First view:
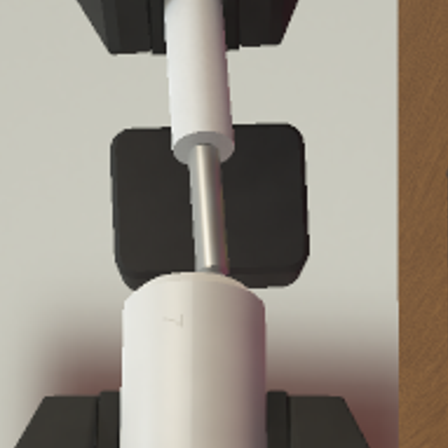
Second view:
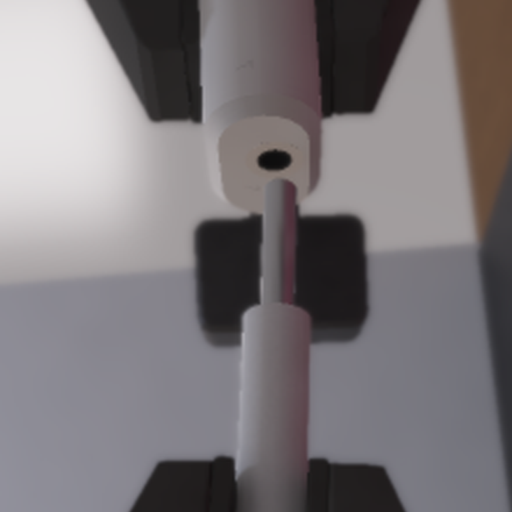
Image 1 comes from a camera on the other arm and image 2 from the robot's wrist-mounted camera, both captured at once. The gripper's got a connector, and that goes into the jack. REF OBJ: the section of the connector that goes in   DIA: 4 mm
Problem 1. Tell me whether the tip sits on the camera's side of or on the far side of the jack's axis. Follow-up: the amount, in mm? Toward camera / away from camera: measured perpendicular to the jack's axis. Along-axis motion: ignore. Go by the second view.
camera's side, 7 mm
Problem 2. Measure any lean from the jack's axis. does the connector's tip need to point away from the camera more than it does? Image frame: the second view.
no
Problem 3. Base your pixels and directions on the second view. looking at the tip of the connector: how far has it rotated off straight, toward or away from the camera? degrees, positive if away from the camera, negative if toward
+2°
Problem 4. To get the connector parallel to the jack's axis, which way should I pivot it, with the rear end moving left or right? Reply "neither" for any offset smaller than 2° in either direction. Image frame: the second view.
right
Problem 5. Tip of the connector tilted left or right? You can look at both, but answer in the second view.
Right
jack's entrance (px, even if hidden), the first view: [207, 318]
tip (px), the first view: [213, 277]
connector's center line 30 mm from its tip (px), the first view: [197, 69]
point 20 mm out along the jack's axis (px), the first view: [208, 161]
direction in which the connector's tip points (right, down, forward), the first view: [0.07, 0.96, -0.28]
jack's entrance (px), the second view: [274, 160]
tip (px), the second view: [280, 185]
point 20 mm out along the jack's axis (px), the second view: [281, 300]
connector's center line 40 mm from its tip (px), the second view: [271, 500]
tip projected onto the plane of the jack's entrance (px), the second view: [277, 126]
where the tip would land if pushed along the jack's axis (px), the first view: [212, 340]
